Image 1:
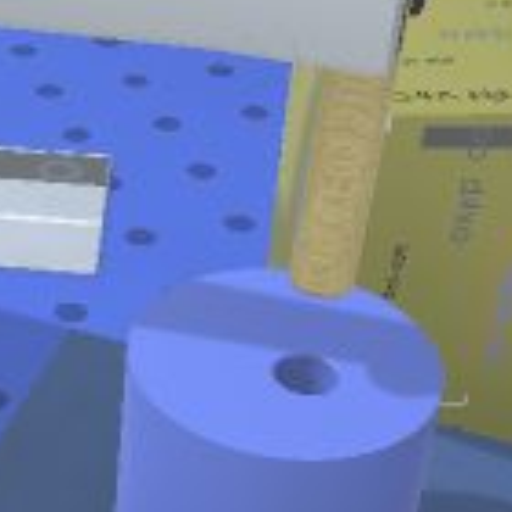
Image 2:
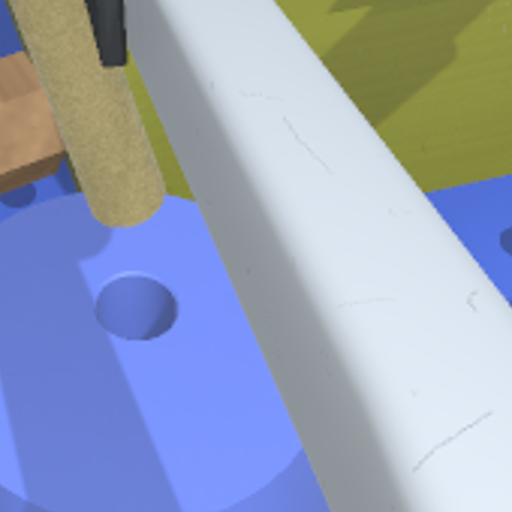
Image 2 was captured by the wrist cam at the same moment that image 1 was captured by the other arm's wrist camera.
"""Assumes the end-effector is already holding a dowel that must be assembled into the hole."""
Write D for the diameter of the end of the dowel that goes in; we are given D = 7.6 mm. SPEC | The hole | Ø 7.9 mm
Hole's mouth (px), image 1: [307, 373]
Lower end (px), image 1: [319, 288]
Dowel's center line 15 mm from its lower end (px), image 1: [343, 166]
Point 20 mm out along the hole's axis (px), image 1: [327, 234]
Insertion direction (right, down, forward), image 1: [-0.01, 0.83, 0.56]
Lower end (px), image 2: [129, 202]
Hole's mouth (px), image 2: [135, 305]
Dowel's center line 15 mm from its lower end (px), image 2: [83, 80]
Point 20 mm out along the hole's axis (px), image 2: [124, 138]
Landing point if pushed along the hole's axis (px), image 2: [136, 305]
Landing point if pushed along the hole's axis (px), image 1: [306, 373]

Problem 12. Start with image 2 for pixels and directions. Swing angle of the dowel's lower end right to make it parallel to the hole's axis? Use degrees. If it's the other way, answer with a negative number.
-13

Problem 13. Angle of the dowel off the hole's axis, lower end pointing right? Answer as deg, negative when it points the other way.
13

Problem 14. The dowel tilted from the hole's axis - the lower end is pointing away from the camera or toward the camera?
Away
